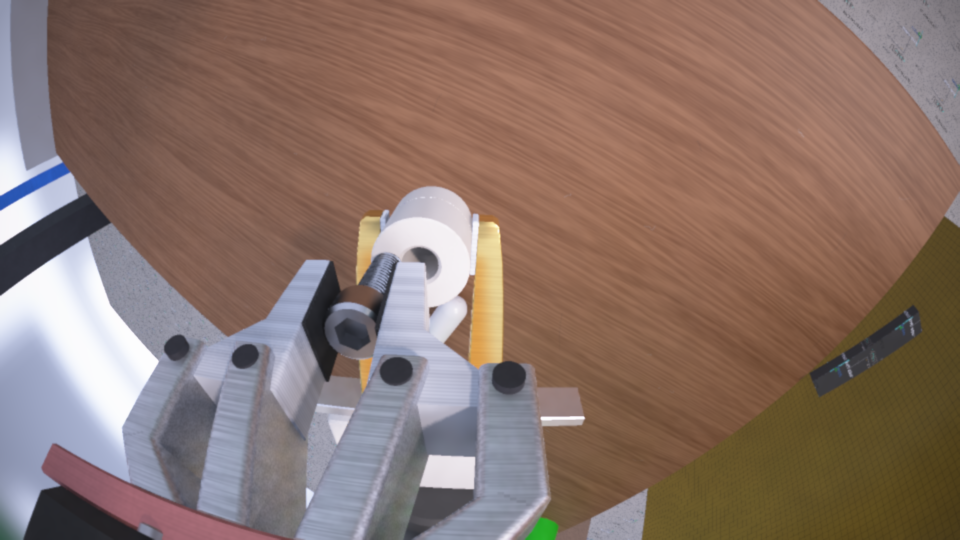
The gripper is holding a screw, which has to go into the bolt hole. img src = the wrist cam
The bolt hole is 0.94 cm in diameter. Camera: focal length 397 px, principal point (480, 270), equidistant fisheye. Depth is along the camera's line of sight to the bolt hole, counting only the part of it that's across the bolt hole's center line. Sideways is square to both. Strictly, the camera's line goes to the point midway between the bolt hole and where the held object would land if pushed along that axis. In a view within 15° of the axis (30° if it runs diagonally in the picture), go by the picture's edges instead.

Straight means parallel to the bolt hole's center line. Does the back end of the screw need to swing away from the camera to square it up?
Yes

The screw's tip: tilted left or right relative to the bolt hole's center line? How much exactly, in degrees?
1 deg right

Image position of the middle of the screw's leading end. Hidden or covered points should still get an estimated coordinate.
(387, 266)

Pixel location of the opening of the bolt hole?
(419, 265)

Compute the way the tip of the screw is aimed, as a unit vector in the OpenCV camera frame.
[0.00, -0.41, 0.91]

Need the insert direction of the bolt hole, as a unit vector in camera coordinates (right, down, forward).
[0.00, -0.45, 0.89]

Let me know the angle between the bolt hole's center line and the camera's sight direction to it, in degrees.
28

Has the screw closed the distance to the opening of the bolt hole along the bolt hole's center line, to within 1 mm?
yes

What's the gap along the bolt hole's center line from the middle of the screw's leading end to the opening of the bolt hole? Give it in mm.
0.3 mm

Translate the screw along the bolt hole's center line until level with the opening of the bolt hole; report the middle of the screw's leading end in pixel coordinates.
(388, 265)

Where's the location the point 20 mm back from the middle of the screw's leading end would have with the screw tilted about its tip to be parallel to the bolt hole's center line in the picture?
(368, 309)

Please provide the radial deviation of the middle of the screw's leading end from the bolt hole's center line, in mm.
8.0
